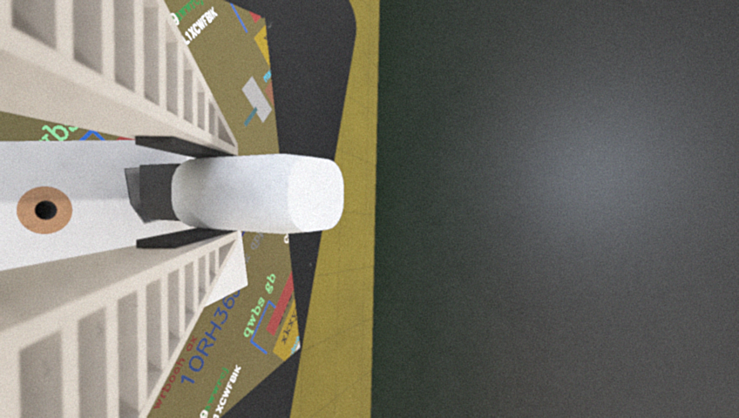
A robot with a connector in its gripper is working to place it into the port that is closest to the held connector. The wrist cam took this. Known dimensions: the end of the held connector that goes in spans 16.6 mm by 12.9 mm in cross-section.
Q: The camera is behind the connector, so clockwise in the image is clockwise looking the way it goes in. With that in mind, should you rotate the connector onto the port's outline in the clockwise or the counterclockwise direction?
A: Rotate it in the counterclockwise direction.
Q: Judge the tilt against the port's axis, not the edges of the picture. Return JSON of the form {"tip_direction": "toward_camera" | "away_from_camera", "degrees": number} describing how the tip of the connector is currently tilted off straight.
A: {"tip_direction": "away_from_camera", "degrees": 5}
